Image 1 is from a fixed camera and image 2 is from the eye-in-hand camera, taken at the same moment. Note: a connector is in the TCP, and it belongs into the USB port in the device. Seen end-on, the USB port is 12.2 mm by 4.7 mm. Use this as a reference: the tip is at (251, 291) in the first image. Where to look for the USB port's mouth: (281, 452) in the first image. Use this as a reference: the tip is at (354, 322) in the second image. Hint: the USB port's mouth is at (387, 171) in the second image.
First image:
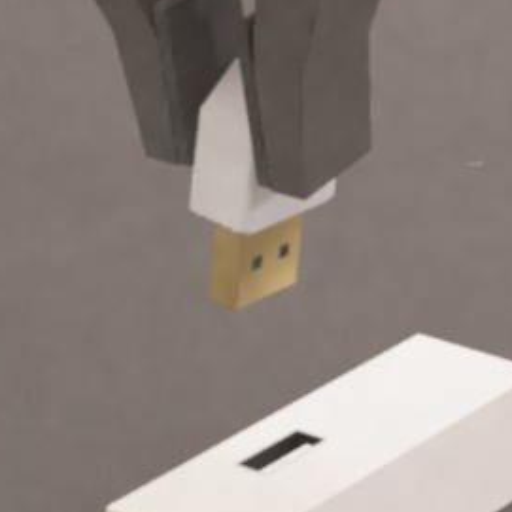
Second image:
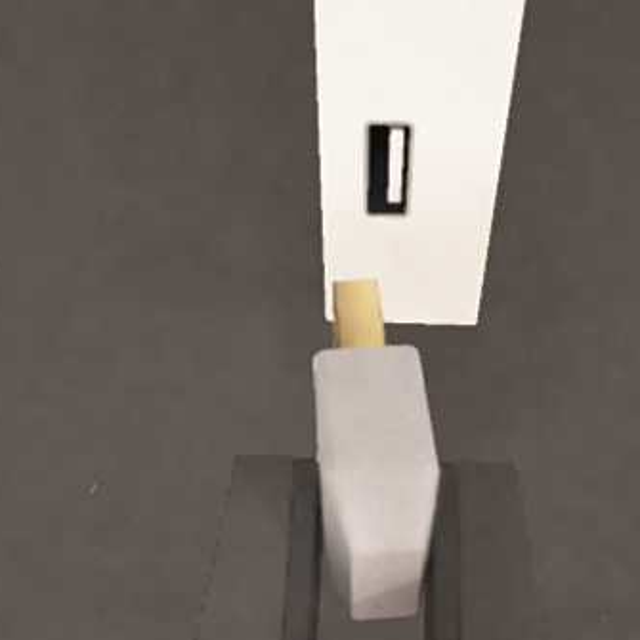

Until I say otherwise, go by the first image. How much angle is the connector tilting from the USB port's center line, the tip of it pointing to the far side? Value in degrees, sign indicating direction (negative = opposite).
+3
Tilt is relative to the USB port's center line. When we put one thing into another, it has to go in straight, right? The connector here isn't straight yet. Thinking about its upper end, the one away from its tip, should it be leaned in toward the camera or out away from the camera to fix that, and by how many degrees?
Out away from the camera, 3 degrees.
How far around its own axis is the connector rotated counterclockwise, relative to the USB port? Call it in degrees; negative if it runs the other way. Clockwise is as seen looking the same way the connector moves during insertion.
0
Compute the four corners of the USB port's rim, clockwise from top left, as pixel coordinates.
(236, 464), (297, 430), (325, 439), (265, 474)
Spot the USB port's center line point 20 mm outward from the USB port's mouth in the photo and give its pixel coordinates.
(281, 308)
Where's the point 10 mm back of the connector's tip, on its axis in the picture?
(260, 219)
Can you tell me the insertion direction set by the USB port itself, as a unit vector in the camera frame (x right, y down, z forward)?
[-0.05, 0.95, 0.32]
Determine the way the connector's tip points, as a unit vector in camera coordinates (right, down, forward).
[-0.17, 0.92, 0.35]
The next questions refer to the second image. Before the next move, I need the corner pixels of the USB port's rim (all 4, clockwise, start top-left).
(368, 123), (410, 125), (405, 215), (366, 214)
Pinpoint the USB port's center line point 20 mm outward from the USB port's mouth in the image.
(384, 293)
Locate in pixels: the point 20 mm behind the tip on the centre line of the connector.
(372, 475)
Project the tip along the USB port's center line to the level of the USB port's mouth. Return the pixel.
(361, 185)
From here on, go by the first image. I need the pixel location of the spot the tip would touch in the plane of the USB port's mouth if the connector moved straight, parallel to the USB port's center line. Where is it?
(252, 451)
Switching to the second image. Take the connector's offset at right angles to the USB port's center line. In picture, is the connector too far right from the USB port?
No
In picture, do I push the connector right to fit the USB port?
Yes
